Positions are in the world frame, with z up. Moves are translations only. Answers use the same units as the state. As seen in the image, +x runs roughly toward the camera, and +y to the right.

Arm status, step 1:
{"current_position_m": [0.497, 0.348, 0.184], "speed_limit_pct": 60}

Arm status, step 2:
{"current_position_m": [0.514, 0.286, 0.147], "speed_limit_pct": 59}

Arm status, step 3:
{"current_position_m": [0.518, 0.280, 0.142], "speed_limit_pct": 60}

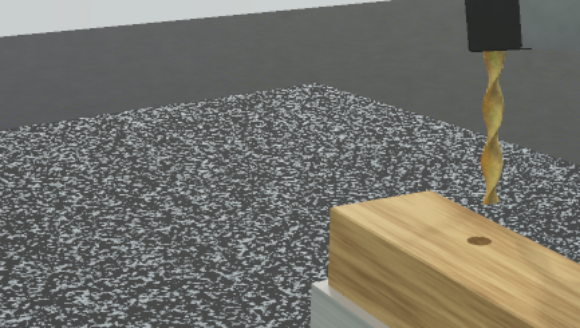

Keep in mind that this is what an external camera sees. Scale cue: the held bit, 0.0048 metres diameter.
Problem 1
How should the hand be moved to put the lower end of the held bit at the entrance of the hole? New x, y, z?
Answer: [0.542, 0.276, 0.142]
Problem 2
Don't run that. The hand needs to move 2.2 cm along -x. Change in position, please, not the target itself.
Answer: [-0.022, 0.000, 0.000]
